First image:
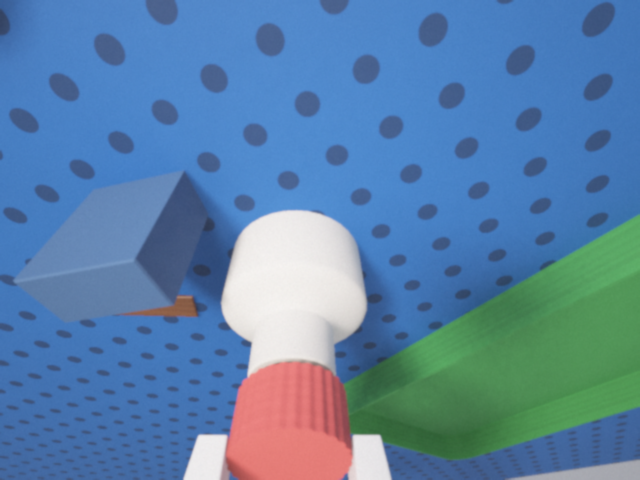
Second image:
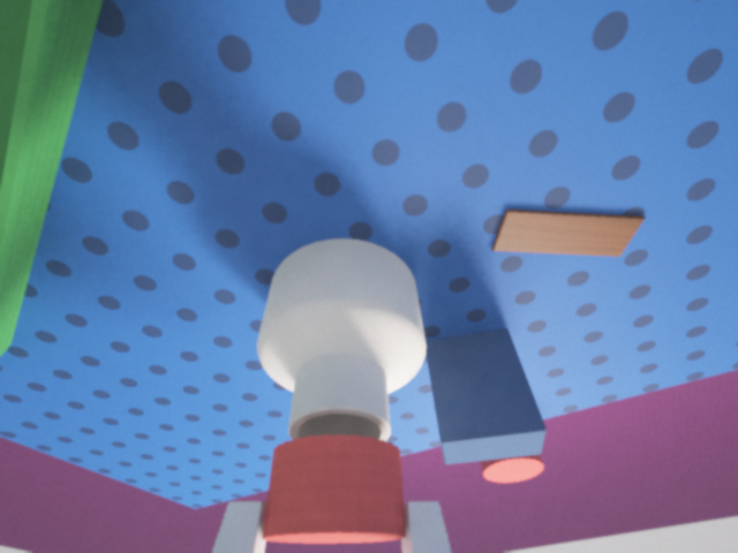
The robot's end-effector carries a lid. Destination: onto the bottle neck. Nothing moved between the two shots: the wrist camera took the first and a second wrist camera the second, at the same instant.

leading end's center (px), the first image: (292, 397)
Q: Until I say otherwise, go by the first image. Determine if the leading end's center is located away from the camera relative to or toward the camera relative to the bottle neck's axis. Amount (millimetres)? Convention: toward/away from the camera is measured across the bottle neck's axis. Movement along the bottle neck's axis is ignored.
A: away, 0.9 mm
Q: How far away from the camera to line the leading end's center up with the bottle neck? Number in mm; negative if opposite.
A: -0.9
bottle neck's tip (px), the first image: (292, 379)
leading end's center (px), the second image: (337, 452)
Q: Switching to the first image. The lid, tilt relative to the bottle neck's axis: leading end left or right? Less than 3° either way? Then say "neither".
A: neither
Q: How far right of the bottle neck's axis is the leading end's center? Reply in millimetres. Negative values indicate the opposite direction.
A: 0.4
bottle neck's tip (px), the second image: (339, 434)
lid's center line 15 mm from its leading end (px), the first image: (290, 441)
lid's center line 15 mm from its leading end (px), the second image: (335, 510)
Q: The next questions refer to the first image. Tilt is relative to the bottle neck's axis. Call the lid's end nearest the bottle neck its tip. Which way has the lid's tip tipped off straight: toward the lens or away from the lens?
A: Away from the lens, by 10°.
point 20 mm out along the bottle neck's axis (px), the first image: (289, 440)
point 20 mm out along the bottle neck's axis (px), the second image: (337, 505)
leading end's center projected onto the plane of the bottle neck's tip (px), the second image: (338, 433)
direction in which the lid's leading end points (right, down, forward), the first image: [-0.03, -0.52, 0.85]
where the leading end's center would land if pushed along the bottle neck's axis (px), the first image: (293, 380)
